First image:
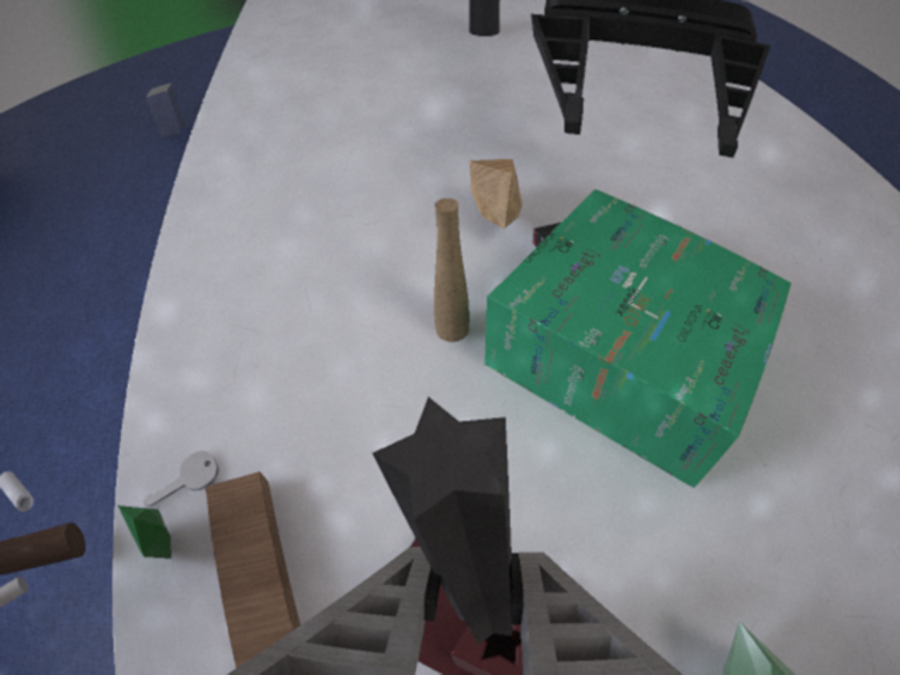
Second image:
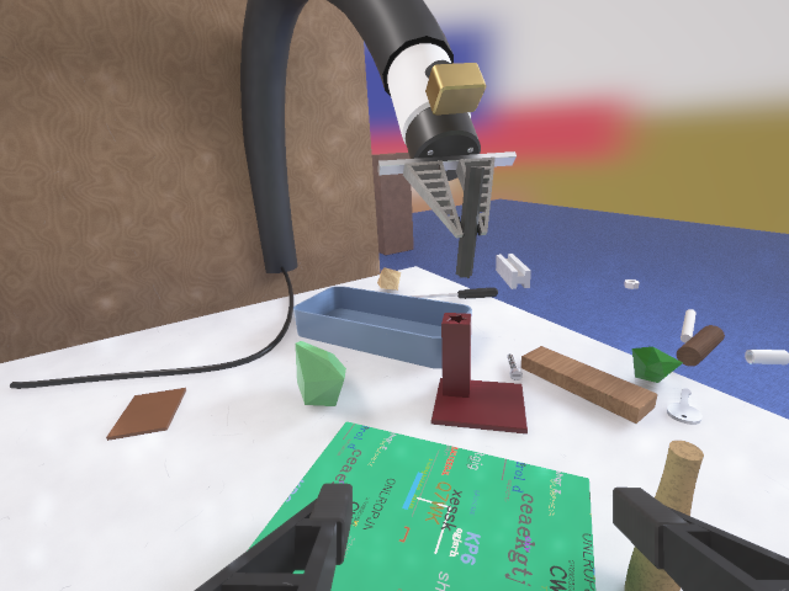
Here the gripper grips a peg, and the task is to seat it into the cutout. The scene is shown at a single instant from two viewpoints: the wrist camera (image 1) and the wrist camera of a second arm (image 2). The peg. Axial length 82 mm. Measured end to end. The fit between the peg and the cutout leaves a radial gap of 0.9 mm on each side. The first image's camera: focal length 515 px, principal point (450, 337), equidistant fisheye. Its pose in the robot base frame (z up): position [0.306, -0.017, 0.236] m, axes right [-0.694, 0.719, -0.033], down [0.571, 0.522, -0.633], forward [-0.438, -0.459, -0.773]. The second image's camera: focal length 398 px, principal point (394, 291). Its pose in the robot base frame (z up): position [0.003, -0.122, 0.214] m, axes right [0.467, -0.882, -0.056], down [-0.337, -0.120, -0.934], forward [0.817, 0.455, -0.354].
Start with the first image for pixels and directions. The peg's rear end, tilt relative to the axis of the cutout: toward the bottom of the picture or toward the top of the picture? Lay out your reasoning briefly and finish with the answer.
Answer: Lower end at (488, 618)
50 mm back along its center line: (472, 558)
If it were straight, that would be at (500, 571)
The difference has a component of 14.1 px toward the top of the picture
At about 6.5 px/mm, that's 14.1 / 6.5 = 2.2 mm
Its rear end leans asin(2.2 / 50) = 3° that way, so its lower end points toward the bottom of the picture
=> Up

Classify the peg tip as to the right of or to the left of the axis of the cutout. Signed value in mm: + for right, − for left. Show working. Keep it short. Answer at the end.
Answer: Lower end at (488, 618), cutout at (502, 640)
Gap along the axis ≈ 36.8 mm
Pushed straight in, it lands at (484, 634)
Its miss has a component of 18.2 px left
Scale that way ≈ 3.36 px/mm
Offset = 18.2 / 3.36 = 5.4 mm
=> -5.4

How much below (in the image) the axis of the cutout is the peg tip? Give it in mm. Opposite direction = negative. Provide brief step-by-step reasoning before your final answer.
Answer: Lower end at (488, 618), cutout at (502, 640)
Gap along the axis ≈ 36.8 mm
Pushed straight in, it lands at (484, 634)
Its miss has a component of 5.9 px toward the top of the picture
Scale that way ≈ 3.16 px/mm
Offset = 5.9 / 3.16 = 1.9 mm
=> -1.9

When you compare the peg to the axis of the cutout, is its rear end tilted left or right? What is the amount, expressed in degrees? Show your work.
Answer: Lower end at (488, 618)
50 mm back along its center line: (472, 558)
If it were straight, that would be at (500, 571)
The difference has a component of 28.4 px left
At about 6.91 px/mm, that's 28.4 / 6.91 = 4.1 mm
Its rear end leans asin(4.1 / 50) = 5° that way, so its lower end points right
=> 5° left

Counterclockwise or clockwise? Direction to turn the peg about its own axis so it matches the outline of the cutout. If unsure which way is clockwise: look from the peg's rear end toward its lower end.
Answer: Clockwise
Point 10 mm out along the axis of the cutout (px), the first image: (504, 636)
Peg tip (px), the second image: (464, 275)
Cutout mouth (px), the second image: (456, 318)
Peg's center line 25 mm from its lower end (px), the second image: (467, 245)
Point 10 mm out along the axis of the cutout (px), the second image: (456, 307)
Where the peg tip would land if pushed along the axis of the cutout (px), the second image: (463, 318)

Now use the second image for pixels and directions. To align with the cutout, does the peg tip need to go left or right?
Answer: Left

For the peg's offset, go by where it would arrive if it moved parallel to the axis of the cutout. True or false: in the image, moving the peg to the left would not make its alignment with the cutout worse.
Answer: True
